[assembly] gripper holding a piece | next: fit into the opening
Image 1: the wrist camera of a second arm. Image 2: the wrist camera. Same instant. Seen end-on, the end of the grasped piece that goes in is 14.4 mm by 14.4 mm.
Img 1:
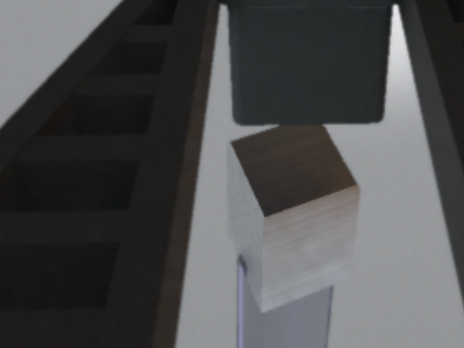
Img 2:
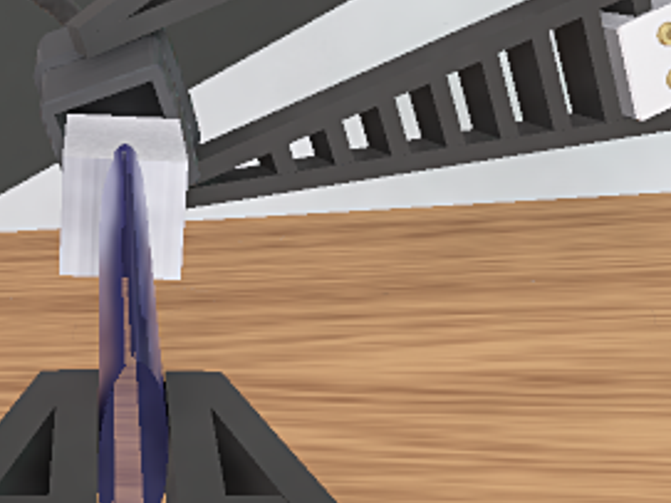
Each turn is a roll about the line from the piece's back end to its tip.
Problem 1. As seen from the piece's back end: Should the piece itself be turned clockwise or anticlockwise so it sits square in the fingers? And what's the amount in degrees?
Anticlockwise, 2 degrees
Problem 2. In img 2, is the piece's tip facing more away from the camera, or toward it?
Away
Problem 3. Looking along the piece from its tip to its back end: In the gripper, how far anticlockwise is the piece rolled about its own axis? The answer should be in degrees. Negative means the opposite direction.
2
